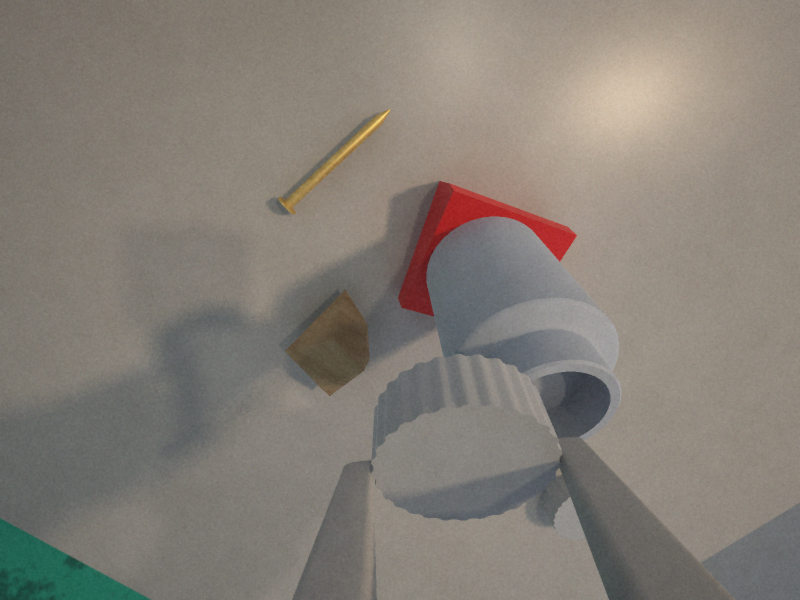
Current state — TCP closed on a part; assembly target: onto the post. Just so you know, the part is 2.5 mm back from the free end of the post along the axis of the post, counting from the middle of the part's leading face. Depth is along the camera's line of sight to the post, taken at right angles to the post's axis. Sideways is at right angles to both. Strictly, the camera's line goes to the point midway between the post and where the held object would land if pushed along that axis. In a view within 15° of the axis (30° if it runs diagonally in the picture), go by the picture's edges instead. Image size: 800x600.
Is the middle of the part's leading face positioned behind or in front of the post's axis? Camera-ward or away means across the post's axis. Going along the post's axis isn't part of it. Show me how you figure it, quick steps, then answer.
Leading end at [456, 417], post at [554, 411]
Gap along the axis ≈ 2.5 mm
Pushed straight on, it lands at [455, 410]
Its miss has a component of 30.6 px toward the viewer
Scale that way ≈ 2.31 px/mm
Offset = 30.6 / 2.31 = 13.2 mm
=> in front
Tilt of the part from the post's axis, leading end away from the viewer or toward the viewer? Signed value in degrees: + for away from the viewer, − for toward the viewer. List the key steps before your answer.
If it were straight, the part would be seen about 51° from end-on
It's seen about 50° from end-on
Its back end leans 51 - 50 = 1° toward the viewer, so its leading end points away from the viewer
=> 1
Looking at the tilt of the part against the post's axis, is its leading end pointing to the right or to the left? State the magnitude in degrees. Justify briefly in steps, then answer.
Leading end at [456, 417]
10 mm back along its center line: [462, 448]
If it were straight, that would be at [463, 449]
The difference has a component of 1.6 px to the left
At about 3.95 px/mm, that's 1.6 / 3.95 = 0.4 mm
Its back end leans asin(0.4 / 10) = 2° that way, so its leading end points to the right
=> 2 deg right
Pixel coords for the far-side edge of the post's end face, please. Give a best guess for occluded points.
[563, 448]
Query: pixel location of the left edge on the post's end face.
[492, 430]
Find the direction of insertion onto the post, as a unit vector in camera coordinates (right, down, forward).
[-0.06, -0.55, 0.83]
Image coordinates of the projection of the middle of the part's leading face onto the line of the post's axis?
[558, 418]
